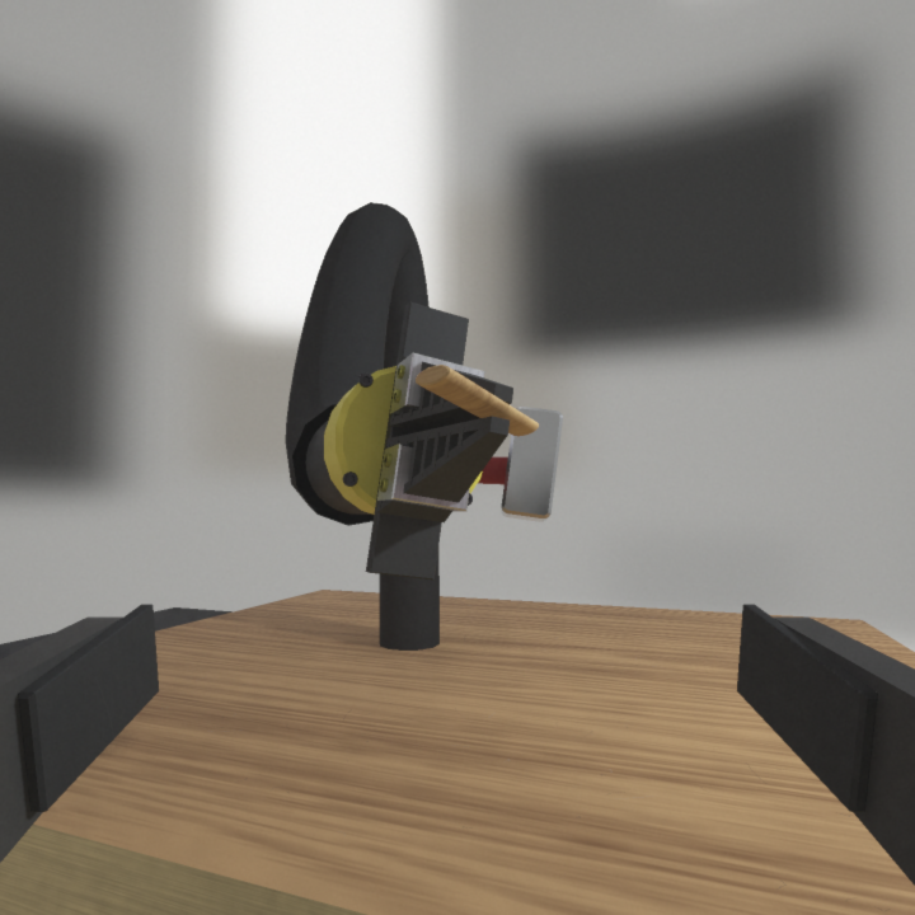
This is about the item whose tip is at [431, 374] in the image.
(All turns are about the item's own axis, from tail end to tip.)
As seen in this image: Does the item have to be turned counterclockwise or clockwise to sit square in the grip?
Clockwise
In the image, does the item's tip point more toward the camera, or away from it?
Toward
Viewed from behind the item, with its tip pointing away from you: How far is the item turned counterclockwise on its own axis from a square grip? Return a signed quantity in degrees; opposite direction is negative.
-13
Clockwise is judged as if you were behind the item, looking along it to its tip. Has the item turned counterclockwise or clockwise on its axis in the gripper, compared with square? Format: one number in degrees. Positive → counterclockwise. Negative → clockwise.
-13
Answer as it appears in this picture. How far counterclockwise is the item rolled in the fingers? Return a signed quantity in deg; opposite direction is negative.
+13
